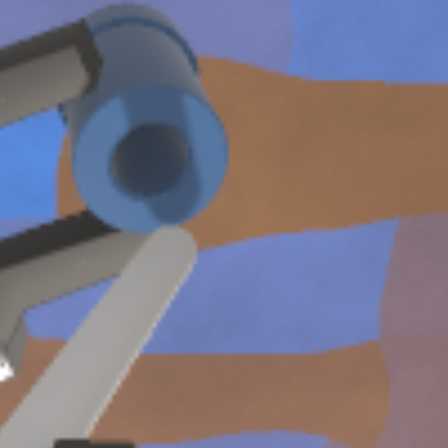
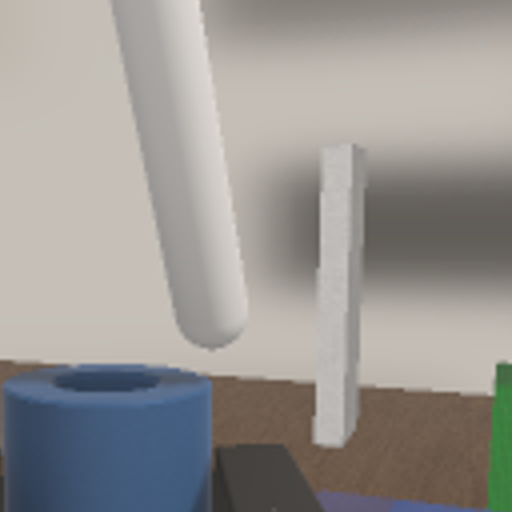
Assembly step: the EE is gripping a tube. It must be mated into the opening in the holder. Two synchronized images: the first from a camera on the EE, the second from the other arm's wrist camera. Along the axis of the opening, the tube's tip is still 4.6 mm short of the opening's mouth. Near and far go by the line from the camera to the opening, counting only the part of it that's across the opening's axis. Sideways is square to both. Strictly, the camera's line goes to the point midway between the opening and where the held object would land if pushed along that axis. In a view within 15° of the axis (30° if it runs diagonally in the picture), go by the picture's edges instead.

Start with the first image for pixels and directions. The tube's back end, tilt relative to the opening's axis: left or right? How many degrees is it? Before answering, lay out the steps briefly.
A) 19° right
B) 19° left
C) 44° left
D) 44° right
Tip at (176, 243)
50 mm back along its center line: (79, 383)
If it were straight, that would be at (230, 417)
The difference has a component of 133.2 px left
At about 8.09 px/mm, that's 133.2 / 8.09 = 16.5 mm
Its back end leans asin(16.5 / 50) = 19° that way, so its tip points right
=> B

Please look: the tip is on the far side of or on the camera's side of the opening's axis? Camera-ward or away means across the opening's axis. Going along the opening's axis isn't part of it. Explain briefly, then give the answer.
The first image: tip at (176, 243), opening at (150, 162)
The second image: tip at (217, 343), opening at (106, 380)
Let g be the gap along the axis, d the offset away from the first image's camera, and s the offset to the right in the first image
s ≈ 0.2 mm
In the first image it looks 14.0 mm out along the axis: 0.37 g + 0.93 d = 14.0
In the second image it looks 4.3 mm out along the axis: 0.98 g - 0.02 d + 0.19 s = 4.3
Solving: g = 4.6 mm, d = 13.2 mm
=> far side

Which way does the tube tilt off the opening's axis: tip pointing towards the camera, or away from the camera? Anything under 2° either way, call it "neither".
away
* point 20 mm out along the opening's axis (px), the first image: (165, 211)
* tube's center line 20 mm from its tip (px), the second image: (188, 184)
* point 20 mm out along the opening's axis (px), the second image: (105, 214)
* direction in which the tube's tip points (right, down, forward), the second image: [0.22, 0.87, 0.45]
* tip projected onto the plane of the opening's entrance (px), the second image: (216, 381)
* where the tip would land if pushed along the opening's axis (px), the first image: (172, 231)

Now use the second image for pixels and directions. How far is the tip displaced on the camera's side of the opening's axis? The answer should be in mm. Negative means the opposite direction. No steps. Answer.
0.1

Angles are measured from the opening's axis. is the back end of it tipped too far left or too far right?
left

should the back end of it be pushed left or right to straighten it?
right

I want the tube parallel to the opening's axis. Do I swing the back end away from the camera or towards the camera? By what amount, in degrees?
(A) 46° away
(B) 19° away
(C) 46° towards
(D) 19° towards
B

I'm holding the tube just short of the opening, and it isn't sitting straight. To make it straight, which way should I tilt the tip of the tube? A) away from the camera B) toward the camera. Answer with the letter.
B
